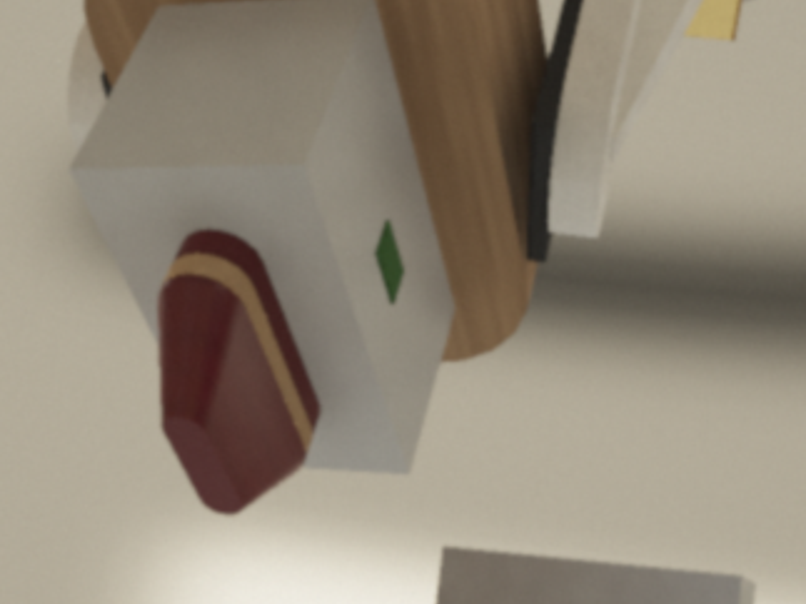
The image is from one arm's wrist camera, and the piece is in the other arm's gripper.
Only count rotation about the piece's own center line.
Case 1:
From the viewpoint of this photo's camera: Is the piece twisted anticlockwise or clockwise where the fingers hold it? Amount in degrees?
10 deg anticlockwise

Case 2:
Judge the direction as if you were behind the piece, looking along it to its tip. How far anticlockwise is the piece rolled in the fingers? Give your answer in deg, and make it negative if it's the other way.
-10

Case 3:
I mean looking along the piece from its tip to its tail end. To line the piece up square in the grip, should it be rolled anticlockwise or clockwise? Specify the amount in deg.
10 deg clockwise
